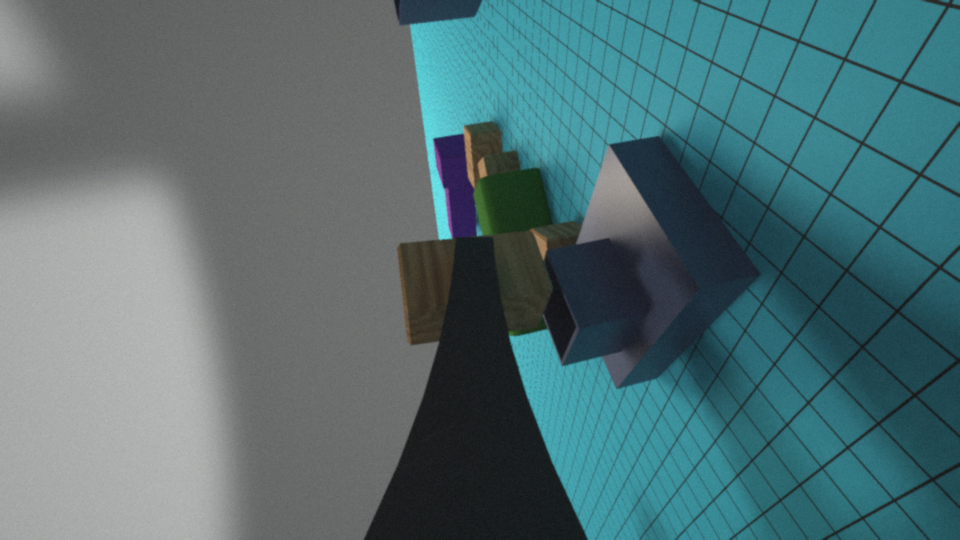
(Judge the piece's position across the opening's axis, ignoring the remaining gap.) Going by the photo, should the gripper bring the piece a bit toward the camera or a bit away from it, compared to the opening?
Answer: A bit away from the camera, 2 mm.
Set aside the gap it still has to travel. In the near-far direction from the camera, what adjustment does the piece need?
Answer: Move it farther from the camera.
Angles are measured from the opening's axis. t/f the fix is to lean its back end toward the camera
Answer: false
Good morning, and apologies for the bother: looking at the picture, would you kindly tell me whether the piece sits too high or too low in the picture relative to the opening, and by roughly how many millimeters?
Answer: Too high, by 10 mm
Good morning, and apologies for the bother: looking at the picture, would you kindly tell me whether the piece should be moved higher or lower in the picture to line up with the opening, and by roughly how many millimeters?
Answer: Lower, by 10 mm
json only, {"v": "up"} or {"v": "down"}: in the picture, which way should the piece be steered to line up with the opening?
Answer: {"v": "down"}
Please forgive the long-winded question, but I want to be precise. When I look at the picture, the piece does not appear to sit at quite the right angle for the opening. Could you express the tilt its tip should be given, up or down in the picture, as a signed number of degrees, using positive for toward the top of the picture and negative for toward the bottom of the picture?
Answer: +5°
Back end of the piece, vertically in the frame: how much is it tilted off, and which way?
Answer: 5°, up
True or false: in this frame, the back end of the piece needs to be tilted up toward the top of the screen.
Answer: False
